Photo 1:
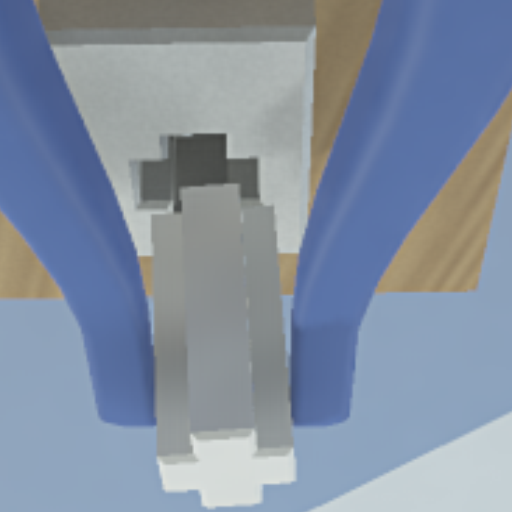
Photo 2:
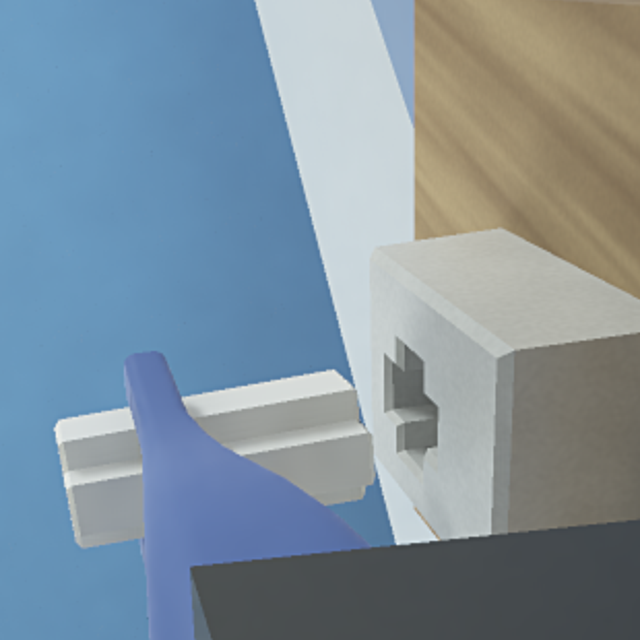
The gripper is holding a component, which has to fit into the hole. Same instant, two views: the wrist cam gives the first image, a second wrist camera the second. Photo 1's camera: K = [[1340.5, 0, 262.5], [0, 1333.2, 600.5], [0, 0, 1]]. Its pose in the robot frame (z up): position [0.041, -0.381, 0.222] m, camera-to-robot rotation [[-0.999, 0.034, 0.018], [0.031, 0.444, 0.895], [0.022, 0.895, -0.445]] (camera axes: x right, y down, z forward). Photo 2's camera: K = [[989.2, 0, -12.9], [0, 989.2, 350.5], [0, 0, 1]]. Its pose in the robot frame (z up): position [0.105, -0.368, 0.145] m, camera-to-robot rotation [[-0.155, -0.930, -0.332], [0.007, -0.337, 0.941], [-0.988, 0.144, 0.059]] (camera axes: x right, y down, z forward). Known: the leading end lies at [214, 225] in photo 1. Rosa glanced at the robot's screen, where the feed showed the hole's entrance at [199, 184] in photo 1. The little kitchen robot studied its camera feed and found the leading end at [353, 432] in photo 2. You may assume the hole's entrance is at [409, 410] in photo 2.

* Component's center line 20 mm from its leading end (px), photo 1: [221, 358]
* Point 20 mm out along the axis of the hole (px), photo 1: [199, 314]
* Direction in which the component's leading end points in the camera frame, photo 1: [-0.06, -0.88, 0.46]
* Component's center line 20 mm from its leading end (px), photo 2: [191, 462]
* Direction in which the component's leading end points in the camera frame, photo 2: [0.98, -0.18, -0.05]
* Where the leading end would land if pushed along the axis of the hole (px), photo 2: [410, 425]
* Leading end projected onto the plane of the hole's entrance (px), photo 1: [214, 182]
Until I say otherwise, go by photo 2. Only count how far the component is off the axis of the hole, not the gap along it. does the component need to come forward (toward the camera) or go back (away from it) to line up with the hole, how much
forward, 0.6 mm
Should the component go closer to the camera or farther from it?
Closer
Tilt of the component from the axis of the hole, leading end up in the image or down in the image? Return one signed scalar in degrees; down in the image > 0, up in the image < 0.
-2
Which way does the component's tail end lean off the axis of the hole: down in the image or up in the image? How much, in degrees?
2 degrees down
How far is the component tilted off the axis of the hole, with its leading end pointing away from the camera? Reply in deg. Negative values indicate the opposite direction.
0
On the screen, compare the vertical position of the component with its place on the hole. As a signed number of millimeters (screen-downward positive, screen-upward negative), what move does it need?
-1.8 mm
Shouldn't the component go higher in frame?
Yes
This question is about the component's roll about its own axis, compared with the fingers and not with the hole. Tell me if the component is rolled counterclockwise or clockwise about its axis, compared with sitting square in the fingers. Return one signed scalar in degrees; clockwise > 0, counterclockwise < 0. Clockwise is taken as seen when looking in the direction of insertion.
-3
